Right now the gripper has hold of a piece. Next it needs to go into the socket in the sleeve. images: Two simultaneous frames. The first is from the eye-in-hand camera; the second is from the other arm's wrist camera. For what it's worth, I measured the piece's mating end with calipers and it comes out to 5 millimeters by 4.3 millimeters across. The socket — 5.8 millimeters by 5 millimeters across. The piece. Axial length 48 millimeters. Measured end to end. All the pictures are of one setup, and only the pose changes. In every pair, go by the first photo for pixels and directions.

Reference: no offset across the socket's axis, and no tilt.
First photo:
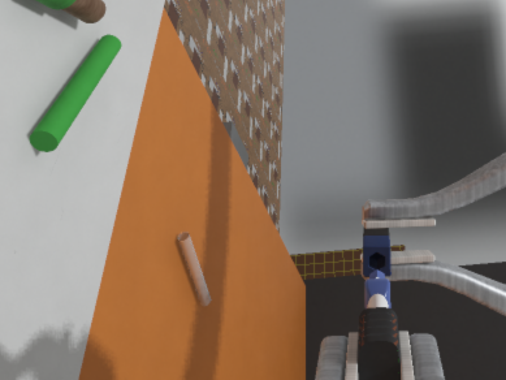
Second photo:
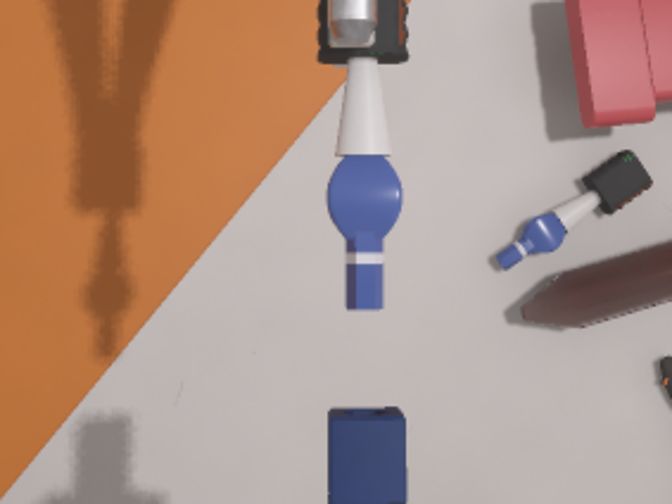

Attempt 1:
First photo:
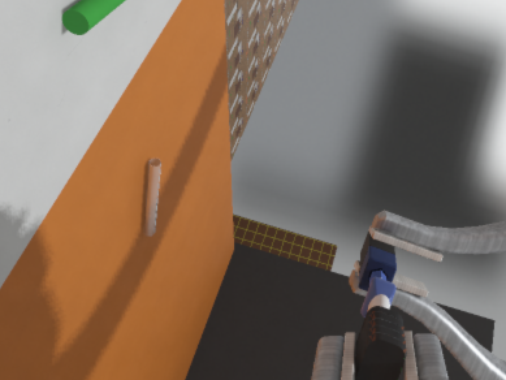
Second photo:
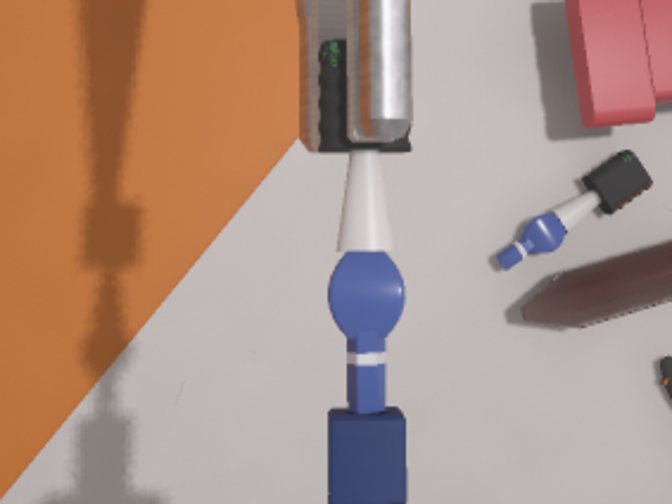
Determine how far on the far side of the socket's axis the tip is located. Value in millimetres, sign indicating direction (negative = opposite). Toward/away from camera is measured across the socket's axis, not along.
0
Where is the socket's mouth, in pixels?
(377, 278)
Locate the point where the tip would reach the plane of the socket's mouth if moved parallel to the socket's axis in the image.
(377, 277)
